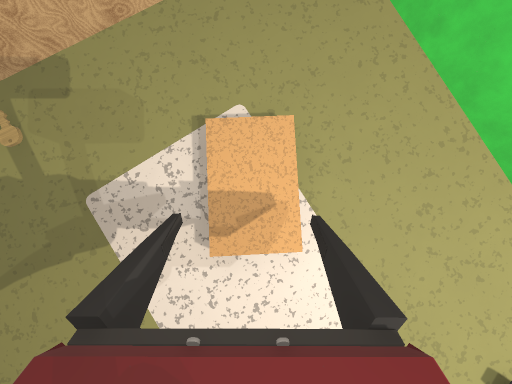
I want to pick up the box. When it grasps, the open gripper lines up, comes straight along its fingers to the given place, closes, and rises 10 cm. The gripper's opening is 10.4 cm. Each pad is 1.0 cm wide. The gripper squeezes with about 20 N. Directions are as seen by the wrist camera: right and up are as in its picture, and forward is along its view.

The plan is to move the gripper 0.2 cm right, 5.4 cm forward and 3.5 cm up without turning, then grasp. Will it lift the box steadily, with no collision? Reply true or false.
true
